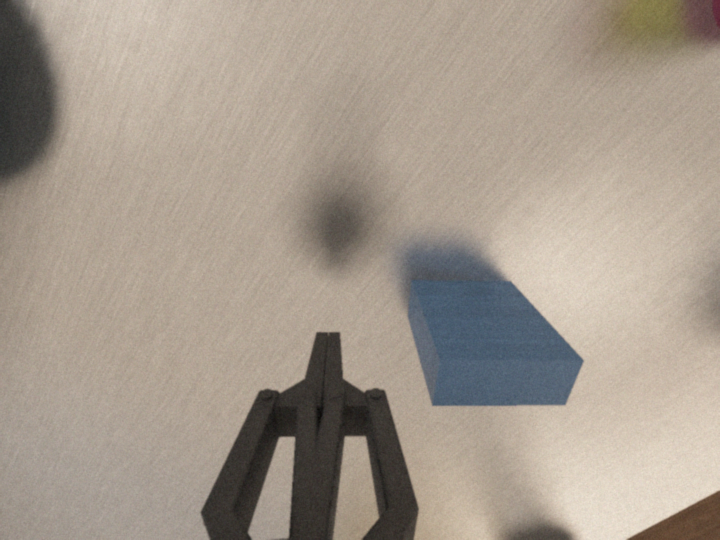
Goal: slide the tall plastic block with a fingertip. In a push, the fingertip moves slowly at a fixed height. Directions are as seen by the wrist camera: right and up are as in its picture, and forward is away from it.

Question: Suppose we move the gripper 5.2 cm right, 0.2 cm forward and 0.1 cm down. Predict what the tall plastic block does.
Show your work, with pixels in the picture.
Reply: The push goes from [328, 345] to [433, 346].
In the picture, it goes mostly right.
The center of mass is at [477, 333]. Projected to the push's height, it's at [484, 346].
The push's line passes through the center of mass.
Pushing right, through the center of mass, slides it with almost no turn.
Answer: It slides along with almost no turn.
